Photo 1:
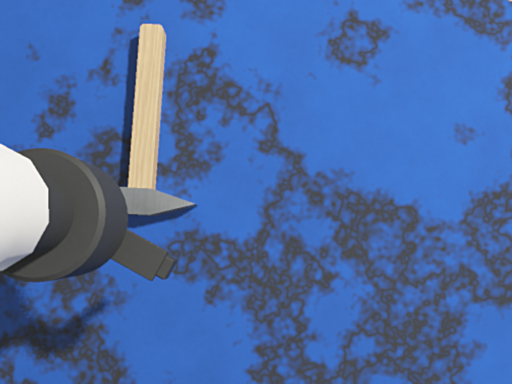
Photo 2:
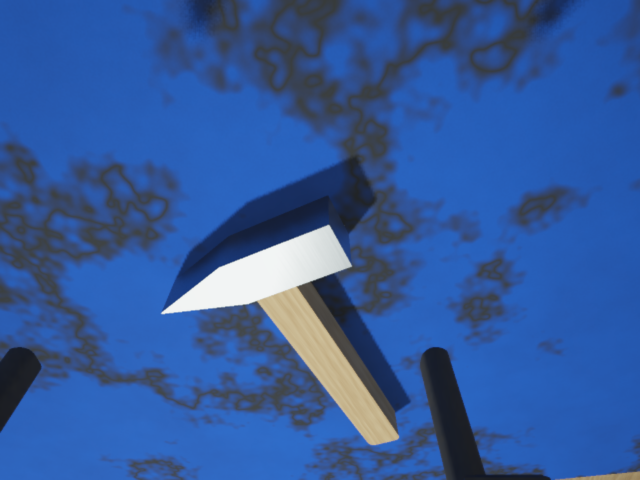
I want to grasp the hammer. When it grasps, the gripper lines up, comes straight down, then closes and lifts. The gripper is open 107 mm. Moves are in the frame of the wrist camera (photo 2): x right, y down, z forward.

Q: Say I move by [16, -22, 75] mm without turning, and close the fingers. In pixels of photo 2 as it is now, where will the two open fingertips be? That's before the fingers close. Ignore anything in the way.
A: [183, 265] and [414, 265]

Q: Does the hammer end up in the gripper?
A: Yes

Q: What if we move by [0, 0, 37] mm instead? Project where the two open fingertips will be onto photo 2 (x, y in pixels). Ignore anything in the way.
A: [107, 329] and [395, 329]

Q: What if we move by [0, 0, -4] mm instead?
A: [29, 362] and [423, 361]
